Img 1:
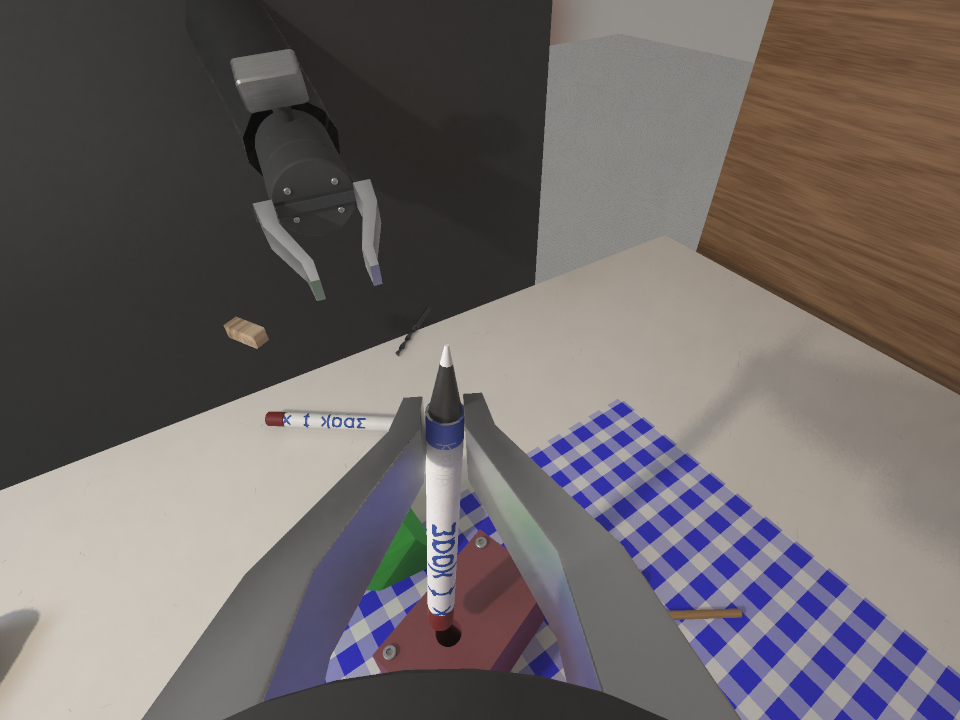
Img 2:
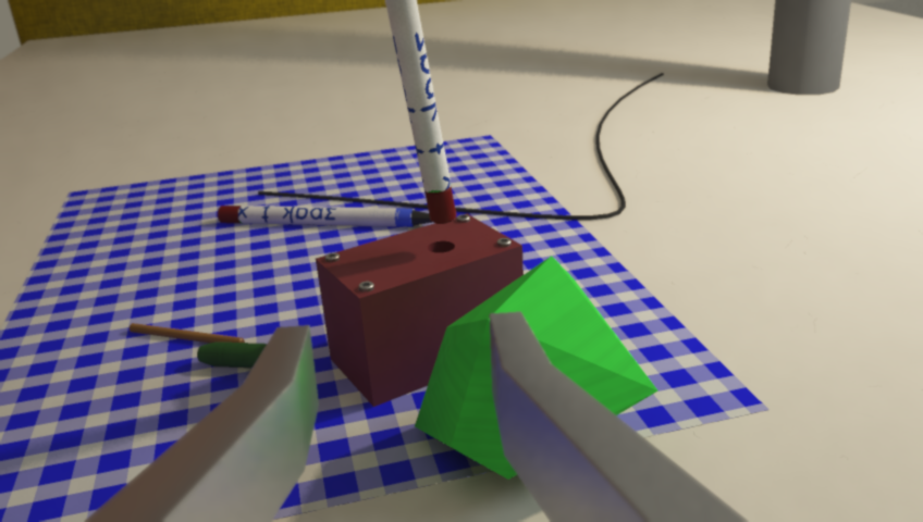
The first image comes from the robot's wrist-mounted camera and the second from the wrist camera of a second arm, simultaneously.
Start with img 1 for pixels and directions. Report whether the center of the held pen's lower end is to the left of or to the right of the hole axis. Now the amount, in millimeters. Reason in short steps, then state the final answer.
Lower end at [440, 618], hole at [448, 632]
Gap along the axis ≈ 13.4 mm
Pushed straight in, it lands at [443, 629]
Its miss has a component of 5.0 px left
Scale that way ≈ 2.29 px/mm
Offset = 5.0 / 2.29 = 2.2 mm
=> 2.2 mm left

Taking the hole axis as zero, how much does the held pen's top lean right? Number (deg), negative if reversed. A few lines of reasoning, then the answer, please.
Lower end at [440, 618]
50 mm back along its center line: [442, 555]
If it were straight, that would be at [429, 566]
The difference has a component of 14.2 px right
At about 2.8 px/mm, that's 14.2 / 2.8 = 5.1 mm
Its top leans asin(5.1 / 50) = 6° that way, so its lower end points left
=> +6

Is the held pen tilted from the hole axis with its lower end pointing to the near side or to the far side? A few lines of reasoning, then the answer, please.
If it were straight, the held pen would be seen about 20° from end-on
It's seen about 24° from end-on
Its top leans 24 - 20 = 4° to the far side, so its lower end points to the near side
=> Near side

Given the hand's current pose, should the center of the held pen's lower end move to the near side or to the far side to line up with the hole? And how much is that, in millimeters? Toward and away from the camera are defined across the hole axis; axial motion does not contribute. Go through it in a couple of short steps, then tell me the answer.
Img 1: lower end at [440, 618], hole at [448, 632]
Img 2: lower end at [443, 219], hole at [441, 246]
Let g be the gap along the axis, d the offset away from img 1's camera, and s the offset to the right in img 1
s ≈ -2.2 mm
In img 1 it looks 5.9 mm out along the axis: 0.32 g + 0.95 d + 0.01 s = 5.9
In img 2 it looks 11.3 mm out along the axis: 0.91 g - 0.42 d + 0.06 s = 11.3
Solving: g = 13.4 mm, d = 1.7 mm
=> 1.7 mm to the near side
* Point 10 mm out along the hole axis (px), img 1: [447, 624]
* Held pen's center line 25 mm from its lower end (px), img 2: [432, 162]
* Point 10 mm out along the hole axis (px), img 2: [439, 225]
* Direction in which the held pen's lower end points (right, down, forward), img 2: [0.16, 0.86, 0.48]
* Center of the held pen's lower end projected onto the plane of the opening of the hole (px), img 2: [445, 248]
